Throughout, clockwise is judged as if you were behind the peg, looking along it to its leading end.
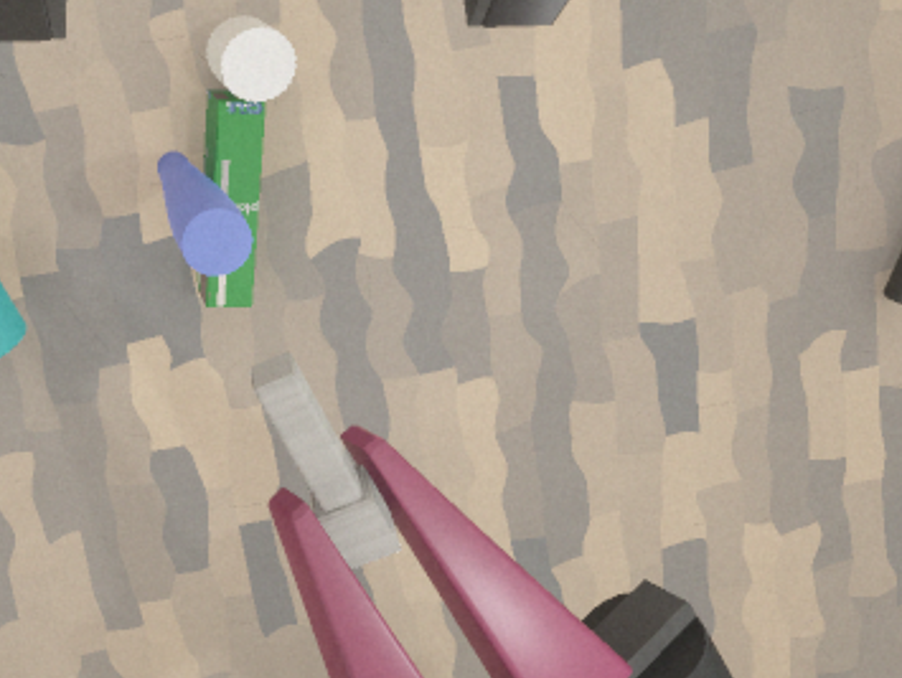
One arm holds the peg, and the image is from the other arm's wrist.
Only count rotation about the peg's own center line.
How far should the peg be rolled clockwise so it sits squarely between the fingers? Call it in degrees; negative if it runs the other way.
28
